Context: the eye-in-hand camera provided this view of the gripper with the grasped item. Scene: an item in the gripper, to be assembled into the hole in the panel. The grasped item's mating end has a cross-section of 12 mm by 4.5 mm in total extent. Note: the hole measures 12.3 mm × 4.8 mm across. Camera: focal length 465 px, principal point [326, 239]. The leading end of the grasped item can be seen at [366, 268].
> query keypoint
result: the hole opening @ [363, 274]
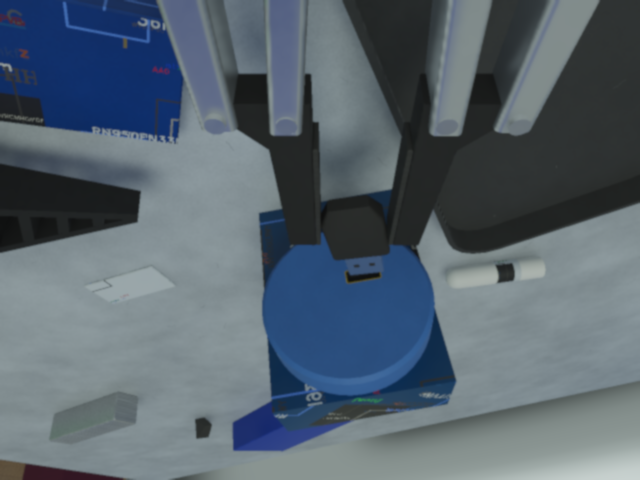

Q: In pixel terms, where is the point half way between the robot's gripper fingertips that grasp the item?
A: [354, 232]

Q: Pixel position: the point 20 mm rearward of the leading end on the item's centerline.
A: [357, 235]

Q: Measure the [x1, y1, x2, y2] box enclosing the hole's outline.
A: [345, 266, 380, 282]

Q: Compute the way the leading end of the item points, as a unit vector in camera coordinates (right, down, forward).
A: [0.22, 0.57, 0.79]

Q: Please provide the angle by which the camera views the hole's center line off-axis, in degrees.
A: 29 deg

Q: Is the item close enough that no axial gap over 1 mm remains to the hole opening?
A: no

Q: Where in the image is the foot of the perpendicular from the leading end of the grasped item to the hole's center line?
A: [361, 262]

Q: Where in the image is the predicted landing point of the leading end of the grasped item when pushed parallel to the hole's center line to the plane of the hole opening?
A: [367, 280]

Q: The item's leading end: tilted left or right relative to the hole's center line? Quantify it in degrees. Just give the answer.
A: right, 6 deg

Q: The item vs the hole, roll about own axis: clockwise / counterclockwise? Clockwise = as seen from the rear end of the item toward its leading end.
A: clockwise

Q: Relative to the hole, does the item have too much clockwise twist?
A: Yes.

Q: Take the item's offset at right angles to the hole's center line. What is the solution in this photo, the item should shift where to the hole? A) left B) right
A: A

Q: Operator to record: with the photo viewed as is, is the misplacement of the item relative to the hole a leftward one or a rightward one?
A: Rightward

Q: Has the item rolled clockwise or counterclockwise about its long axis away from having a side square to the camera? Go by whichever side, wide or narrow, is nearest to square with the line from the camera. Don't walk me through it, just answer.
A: clockwise

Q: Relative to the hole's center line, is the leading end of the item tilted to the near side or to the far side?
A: near side

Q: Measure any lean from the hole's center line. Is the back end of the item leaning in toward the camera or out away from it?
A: away

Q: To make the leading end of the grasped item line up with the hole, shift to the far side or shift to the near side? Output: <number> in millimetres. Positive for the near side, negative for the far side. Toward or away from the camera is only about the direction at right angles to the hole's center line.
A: -3

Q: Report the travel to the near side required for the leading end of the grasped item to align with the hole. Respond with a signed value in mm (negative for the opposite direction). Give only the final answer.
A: -3
